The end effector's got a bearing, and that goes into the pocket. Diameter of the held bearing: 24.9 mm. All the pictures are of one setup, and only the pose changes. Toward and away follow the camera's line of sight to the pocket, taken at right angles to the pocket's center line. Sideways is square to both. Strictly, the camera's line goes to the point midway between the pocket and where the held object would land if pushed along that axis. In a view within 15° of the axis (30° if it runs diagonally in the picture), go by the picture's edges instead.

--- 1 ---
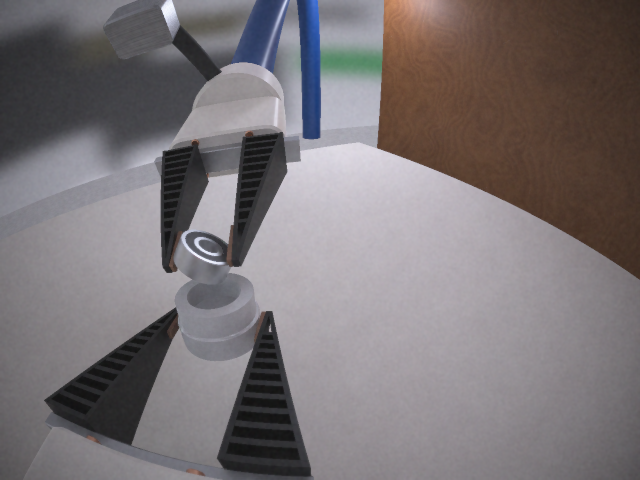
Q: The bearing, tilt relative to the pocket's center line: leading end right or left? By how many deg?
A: 30 degrees left

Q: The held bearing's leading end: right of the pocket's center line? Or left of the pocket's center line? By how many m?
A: 0.003 m left
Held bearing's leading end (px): (200, 265)
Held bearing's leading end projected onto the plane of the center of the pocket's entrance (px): (206, 292)
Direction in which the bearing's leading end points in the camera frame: [-0.51, 0.81, 0.27]

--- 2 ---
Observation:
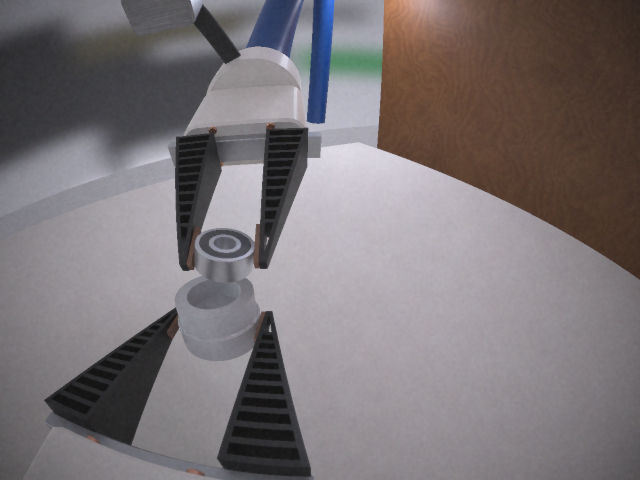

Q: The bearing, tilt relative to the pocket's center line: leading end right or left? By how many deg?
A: 10 degrees left

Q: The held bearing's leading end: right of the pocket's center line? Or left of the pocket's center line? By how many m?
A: 0.007 m right

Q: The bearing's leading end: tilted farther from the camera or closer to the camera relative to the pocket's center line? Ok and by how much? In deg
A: 11 degrees farther
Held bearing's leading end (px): (223, 263)
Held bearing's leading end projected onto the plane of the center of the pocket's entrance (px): (228, 292)
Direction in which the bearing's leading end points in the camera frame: [-0.23, 0.85, 0.48]

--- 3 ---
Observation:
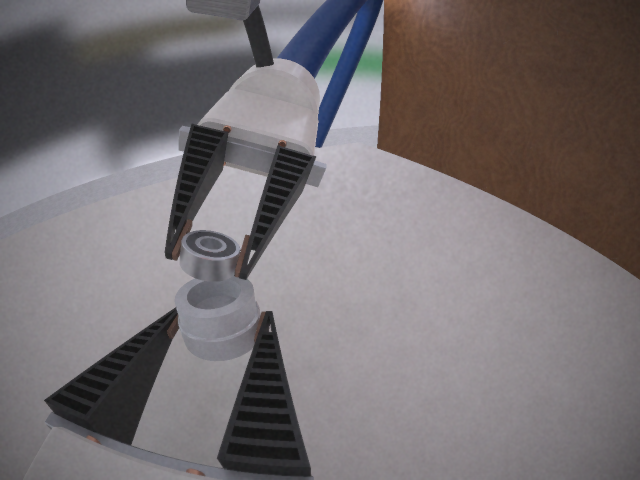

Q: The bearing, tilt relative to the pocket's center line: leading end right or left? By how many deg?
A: 17 degrees left

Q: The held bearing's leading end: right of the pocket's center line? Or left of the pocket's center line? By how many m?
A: 0.000 m

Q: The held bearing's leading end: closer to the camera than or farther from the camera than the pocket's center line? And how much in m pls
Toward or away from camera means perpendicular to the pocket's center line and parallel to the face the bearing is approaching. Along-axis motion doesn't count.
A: 0.000 m
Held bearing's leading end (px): (207, 264)
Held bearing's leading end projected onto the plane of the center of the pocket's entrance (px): (213, 292)
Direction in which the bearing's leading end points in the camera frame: [-0.31, 0.88, 0.37]

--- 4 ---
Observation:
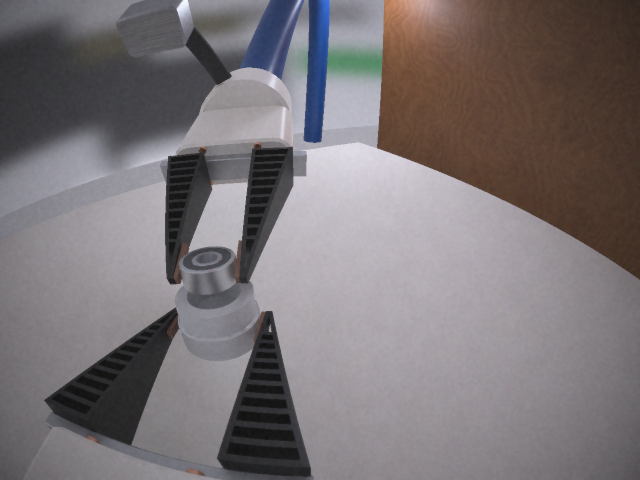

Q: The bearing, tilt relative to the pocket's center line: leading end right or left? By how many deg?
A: 0 degrees

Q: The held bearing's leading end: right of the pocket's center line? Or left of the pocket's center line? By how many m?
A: 0.000 m

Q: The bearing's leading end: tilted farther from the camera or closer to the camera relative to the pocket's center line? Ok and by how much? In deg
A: 0 degrees

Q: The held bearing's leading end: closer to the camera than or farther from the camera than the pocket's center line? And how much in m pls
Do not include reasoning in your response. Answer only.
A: 0.000 m
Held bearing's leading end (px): (210, 278)
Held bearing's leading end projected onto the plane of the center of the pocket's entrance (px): (213, 292)
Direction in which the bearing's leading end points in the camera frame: [0.00, 0.92, 0.40]

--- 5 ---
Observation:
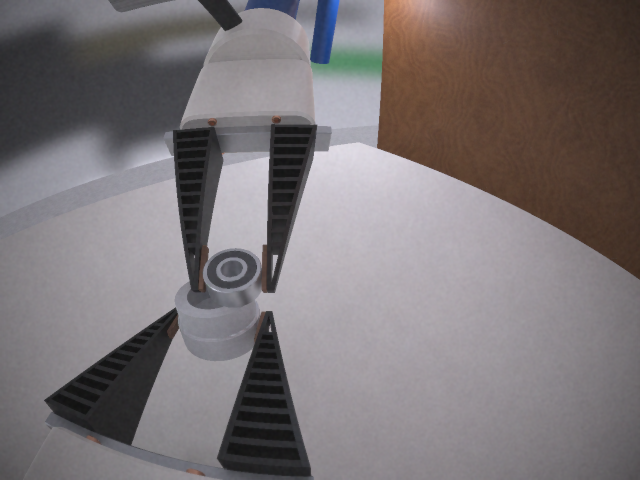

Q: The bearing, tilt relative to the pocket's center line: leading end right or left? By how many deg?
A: 4 degrees right

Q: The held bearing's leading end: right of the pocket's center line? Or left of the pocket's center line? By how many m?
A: 0.010 m right

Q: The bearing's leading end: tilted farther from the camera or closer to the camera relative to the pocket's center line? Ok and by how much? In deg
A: 19 degrees farther
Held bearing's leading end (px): (235, 284)
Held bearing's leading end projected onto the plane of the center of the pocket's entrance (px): (236, 292)
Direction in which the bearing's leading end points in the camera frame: [-0.06, 0.74, 0.67]

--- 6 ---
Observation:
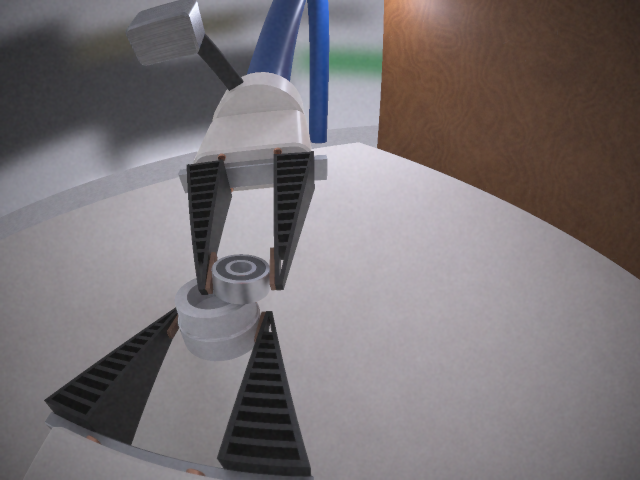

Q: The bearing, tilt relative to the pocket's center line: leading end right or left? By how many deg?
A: 6 degrees left

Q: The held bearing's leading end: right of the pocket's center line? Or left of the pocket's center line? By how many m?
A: 0.013 m right
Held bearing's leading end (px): (241, 287)
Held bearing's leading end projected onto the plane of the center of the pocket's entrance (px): (242, 292)
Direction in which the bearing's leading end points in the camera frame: [-0.11, 0.91, 0.39]

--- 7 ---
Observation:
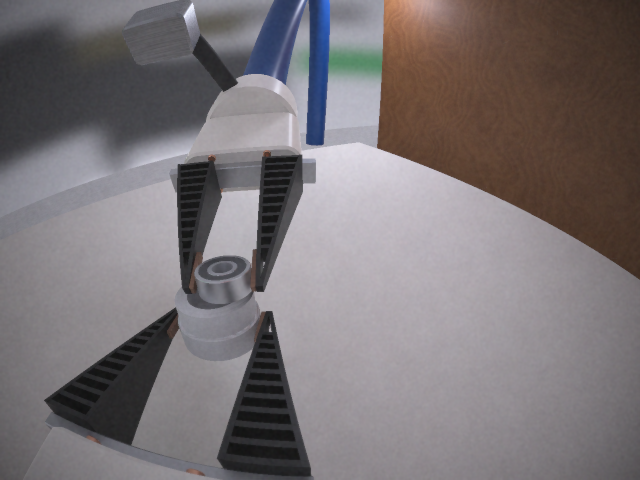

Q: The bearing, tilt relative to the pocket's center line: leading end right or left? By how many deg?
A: 1 degree right

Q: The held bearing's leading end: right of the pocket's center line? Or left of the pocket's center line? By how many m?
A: 0.006 m right

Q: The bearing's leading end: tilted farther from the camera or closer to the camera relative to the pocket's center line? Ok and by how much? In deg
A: 1 degree closer
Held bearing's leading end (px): (225, 287)
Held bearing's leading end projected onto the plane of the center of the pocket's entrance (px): (226, 292)
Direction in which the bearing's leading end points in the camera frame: [0.01, 0.92, 0.39]
